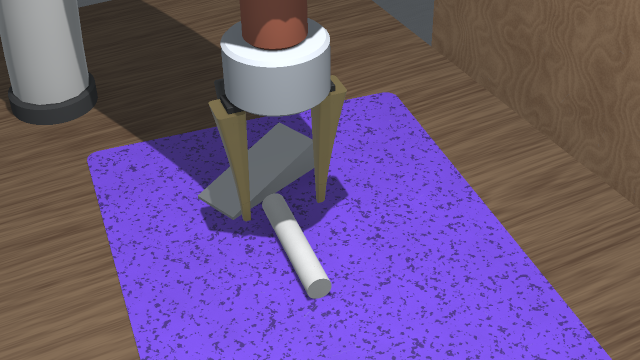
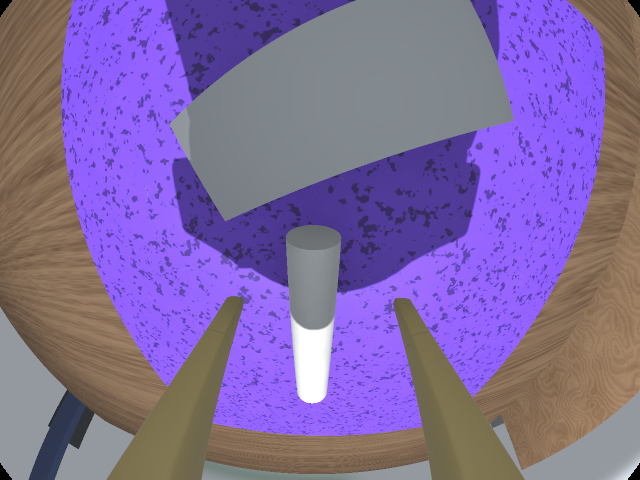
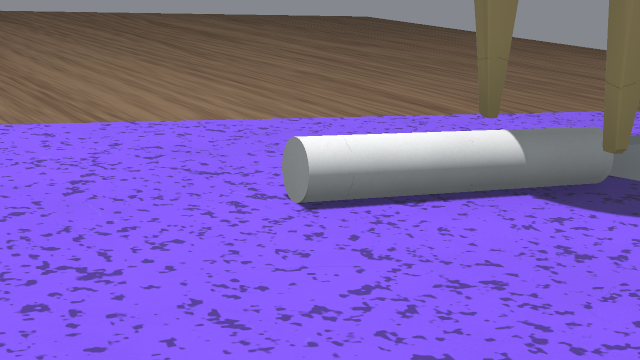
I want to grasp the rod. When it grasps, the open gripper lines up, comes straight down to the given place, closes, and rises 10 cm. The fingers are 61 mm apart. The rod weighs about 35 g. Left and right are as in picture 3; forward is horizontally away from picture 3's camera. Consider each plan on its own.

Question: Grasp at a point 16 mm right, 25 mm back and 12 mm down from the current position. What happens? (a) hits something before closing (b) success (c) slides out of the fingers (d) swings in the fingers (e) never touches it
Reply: a

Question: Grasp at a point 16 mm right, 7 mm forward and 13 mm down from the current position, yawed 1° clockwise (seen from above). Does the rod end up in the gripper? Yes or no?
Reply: Yes

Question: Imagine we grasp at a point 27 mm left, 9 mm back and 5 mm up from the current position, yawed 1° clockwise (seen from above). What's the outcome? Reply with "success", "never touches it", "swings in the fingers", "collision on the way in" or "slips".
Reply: never touches it
